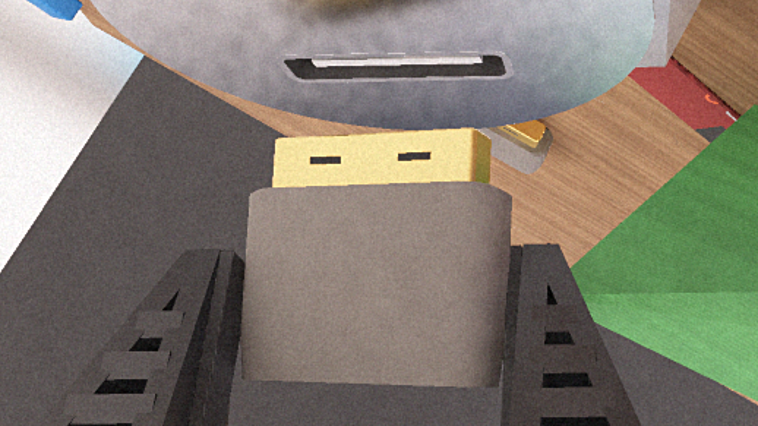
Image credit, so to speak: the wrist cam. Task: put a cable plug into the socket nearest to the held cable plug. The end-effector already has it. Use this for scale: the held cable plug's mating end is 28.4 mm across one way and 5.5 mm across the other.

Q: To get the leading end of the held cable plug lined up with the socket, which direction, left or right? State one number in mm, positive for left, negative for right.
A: -1
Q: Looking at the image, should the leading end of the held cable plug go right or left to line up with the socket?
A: right
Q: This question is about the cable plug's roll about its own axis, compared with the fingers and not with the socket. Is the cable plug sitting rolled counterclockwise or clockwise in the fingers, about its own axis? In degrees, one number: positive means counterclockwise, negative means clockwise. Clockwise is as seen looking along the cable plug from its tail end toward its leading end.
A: 14.5
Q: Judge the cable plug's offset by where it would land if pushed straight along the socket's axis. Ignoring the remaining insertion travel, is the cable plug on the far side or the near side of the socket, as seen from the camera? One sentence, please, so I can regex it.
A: It is on the near side.
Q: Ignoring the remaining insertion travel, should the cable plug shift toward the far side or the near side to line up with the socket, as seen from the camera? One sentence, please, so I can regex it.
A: It should shift toward the far side.
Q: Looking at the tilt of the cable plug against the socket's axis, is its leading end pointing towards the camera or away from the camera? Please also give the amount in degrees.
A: towards, 6.7 degrees
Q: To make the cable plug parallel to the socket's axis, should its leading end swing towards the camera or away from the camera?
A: away
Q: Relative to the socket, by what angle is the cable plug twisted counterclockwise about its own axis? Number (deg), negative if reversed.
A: 14.4
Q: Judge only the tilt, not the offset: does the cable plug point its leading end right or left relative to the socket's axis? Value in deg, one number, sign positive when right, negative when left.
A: 0.7
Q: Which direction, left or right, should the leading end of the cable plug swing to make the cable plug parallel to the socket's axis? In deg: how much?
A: left, 0.7 degrees
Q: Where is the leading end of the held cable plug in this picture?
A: (382, 138)
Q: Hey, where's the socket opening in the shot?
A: (397, 67)
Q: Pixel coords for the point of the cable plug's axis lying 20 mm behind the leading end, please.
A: (373, 294)
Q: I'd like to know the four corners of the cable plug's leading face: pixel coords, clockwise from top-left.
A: (272, 137), (475, 127), (494, 139), (299, 149)
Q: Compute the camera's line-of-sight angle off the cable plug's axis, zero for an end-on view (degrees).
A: 75.4 degrees
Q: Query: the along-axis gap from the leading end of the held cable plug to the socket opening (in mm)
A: 12 mm
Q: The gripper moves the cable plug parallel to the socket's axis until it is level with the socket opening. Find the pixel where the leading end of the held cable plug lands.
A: (386, 52)
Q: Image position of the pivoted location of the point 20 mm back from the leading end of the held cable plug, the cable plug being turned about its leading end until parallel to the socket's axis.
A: (375, 292)
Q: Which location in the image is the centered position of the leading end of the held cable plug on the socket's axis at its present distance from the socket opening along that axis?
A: (393, 150)
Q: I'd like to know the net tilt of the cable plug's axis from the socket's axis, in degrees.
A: 6.7 degrees
